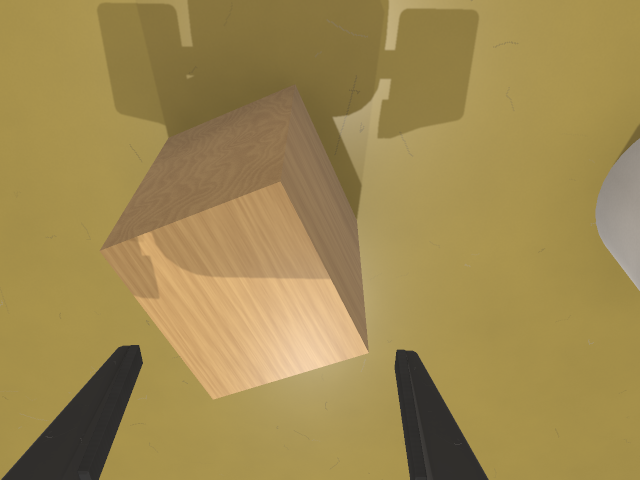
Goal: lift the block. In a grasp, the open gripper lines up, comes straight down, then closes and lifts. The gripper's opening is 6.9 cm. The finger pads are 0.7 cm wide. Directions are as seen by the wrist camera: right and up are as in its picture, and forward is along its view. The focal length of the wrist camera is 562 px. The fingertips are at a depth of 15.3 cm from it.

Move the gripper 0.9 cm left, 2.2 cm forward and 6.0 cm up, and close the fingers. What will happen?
A finger catches its edge, and pushes it aside.

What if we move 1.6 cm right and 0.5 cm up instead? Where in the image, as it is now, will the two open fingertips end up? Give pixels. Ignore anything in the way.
(199, 333) and (452, 338)

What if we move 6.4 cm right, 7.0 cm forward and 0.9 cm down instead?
(358, 339) and (532, 343)

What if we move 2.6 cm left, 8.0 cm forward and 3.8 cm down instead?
(139, 405) and (306, 408)

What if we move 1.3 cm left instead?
(94, 353) and (347, 357)

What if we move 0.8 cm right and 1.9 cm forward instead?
(188, 340) and (413, 344)

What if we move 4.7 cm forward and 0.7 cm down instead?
(183, 346) and (377, 350)
